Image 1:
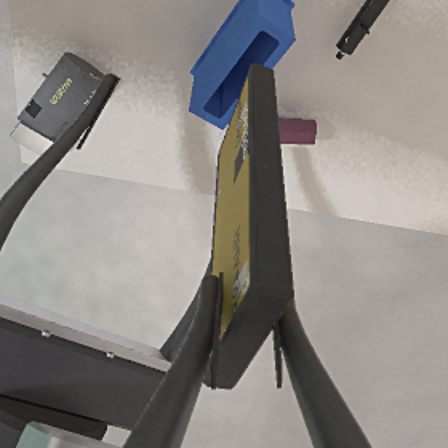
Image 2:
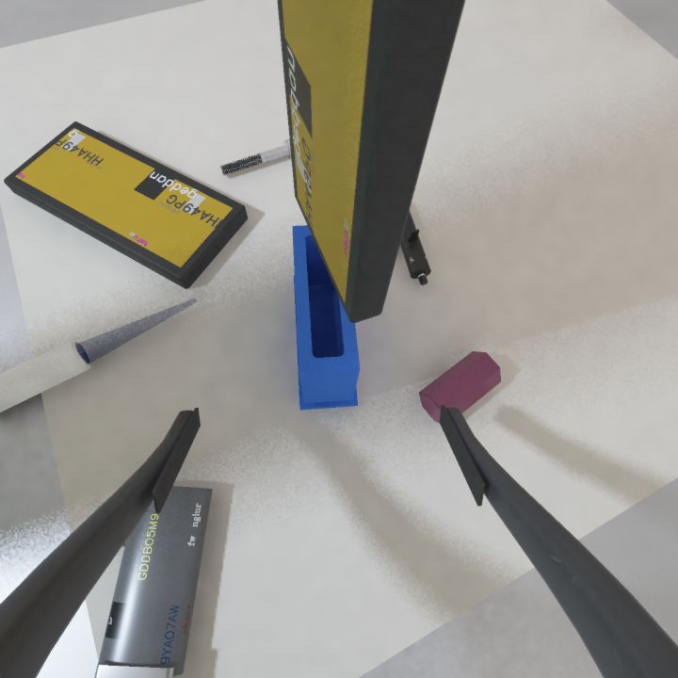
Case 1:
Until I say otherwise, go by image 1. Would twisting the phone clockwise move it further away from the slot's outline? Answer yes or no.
No
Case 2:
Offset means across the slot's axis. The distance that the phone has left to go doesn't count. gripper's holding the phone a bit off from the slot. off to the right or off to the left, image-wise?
to the right
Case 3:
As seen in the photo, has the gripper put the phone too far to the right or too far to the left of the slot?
It has put it too far to the right.
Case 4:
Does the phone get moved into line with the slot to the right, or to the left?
left
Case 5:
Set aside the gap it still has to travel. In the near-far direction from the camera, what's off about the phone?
It's too far from the camera.
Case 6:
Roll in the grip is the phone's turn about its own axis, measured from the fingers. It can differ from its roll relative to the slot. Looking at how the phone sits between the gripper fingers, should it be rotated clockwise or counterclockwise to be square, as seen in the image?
Counterclockwise
